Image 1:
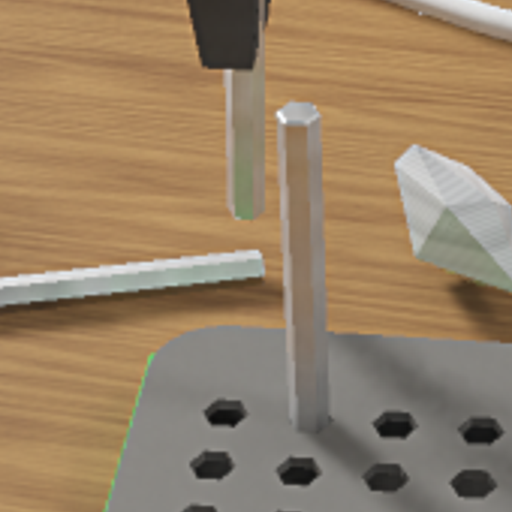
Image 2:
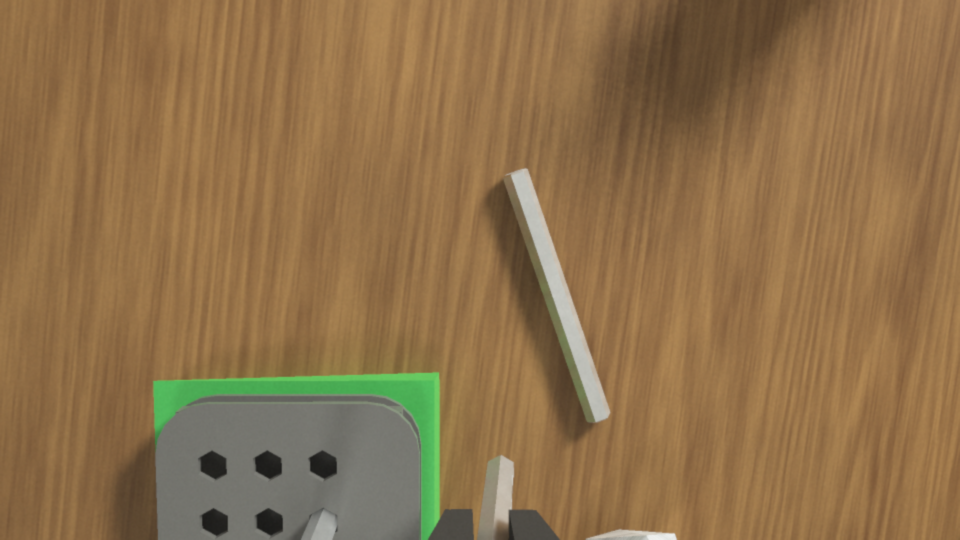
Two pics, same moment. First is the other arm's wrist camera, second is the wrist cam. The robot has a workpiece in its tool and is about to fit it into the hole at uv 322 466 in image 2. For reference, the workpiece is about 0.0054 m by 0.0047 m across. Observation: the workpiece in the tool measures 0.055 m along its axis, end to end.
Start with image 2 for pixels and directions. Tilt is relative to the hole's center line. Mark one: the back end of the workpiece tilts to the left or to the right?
left

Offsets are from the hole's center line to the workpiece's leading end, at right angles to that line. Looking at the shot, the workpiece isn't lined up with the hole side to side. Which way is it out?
Right

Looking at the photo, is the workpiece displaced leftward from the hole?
No

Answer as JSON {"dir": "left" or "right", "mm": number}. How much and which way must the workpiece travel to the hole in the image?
{"dir": "left", "mm": 33}

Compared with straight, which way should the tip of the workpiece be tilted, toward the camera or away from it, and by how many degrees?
Away from the camera, 3°

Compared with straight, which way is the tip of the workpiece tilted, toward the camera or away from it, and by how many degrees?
Toward the camera, 3°

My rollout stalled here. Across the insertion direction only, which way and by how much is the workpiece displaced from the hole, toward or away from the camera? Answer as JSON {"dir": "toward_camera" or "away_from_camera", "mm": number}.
{"dir": "toward_camera", "mm": 8}

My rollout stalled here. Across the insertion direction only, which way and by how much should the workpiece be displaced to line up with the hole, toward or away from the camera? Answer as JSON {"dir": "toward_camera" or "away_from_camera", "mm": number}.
{"dir": "away_from_camera", "mm": 8}

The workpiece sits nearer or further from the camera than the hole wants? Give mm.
Nearer, 8 mm.
